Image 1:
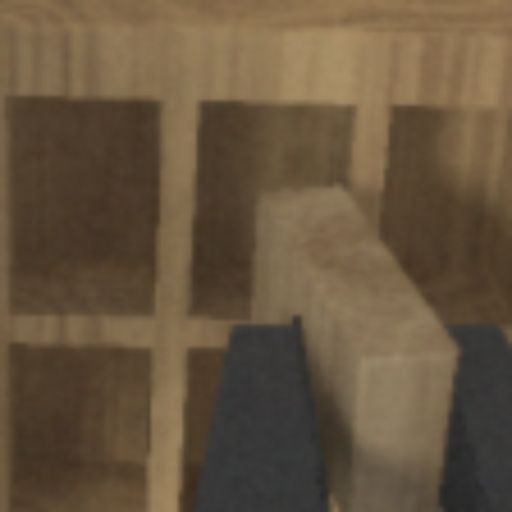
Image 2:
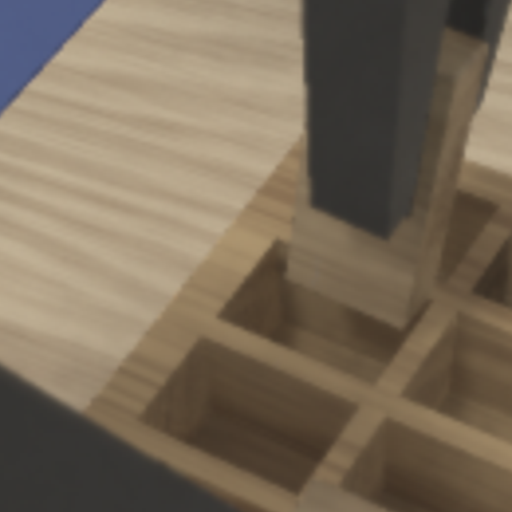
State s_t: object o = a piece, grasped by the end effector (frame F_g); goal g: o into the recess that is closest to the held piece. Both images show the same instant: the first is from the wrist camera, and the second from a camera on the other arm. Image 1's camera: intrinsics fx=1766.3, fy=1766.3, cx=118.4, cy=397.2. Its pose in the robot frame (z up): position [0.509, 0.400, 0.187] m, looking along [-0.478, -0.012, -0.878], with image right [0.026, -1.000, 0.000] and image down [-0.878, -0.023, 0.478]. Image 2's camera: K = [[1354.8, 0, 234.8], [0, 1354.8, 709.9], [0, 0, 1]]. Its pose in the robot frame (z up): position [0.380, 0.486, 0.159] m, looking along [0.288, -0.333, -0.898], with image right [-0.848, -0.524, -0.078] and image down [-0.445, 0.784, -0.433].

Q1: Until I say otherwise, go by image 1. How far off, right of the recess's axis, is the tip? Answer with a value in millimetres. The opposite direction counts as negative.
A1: 1.4
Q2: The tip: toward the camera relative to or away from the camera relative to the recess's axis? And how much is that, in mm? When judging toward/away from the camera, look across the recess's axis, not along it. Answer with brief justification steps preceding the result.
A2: Image 1: tip at [293, 263], recess at [269, 214]
Image 2: tip at [358, 288], recess at [323, 309]
Let g be the gap along the axis, d the offset away from image 1's camera, and s the offset to the right in image 1
s ≈ 1.4 mm
In image 1 it looks 5.1 mm out along the axis: 0.39 g + 0.92 d - 0.01 s = 5.1
In image 2 it looks 2.3 mm out along the axis: 0.67 g - 0.21 d + 0.71 s = 2.3
Solving: g = 3.3 mm, d = 4.2 mm
Answer: Away, 4.2 mm
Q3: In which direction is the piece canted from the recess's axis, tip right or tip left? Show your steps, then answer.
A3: Tip at [293, 263]
30 mm back along its center line: [393, 426]
If it were straight, that would be at [325, 412]
The difference has a component of 64.3 px right
At about 12.19 px/mm, that's 64.3 / 12.19 = 5.3 mm
Its tail end leans asin(5.3 / 30) = 10° that way, so its tip points left
Answer: Left
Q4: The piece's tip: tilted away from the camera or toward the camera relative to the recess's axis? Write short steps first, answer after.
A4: Tip at [293, 263]
30 mm back along its center line: [393, 426]
If it were straight, that would be at [325, 412]
The difference has a component of 29.7 px away from the camera
At about 10.46 px/mm, that's 29.7 / 10.46 = 2.8 mm
Its tail end leans asin(2.8 / 30) = 5° that way, so its tip points toward the camera
Answer: Toward
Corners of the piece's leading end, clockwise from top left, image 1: [261, 194], [335, 188], [325, 328], [253, 334]
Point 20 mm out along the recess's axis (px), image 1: [286, 302]
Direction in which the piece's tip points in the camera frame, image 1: [-0.19, -0.52, 0.84]
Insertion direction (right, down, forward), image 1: [0.00, -0.48, 0.88]
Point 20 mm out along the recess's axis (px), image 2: [320, 184]
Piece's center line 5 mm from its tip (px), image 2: [364, 254]
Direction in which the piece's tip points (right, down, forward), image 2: [-0.07, 0.56, 0.83]
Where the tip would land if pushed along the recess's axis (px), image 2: [358, 307]
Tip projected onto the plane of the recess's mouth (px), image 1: [291, 249]
